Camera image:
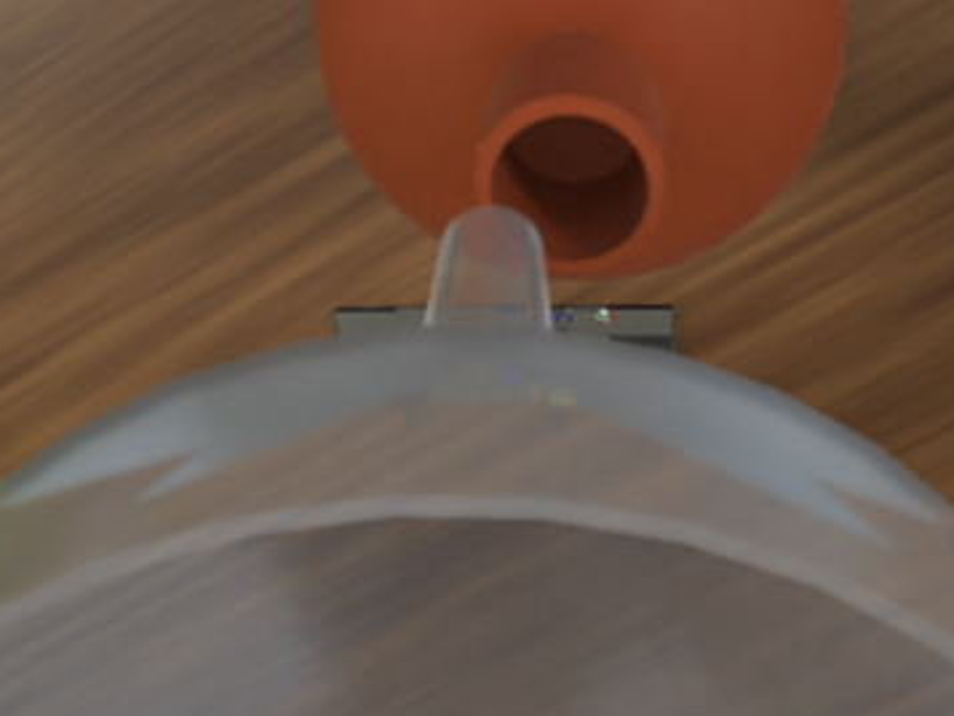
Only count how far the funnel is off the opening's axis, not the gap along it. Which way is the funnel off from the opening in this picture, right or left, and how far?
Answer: Left, 6.0 mm
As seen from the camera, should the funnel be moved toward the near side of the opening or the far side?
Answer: near
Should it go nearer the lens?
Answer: Yes
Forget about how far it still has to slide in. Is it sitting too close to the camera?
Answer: No
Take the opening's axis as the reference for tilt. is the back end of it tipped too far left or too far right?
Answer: right
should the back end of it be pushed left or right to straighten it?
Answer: left
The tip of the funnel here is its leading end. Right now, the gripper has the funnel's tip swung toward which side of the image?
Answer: Left
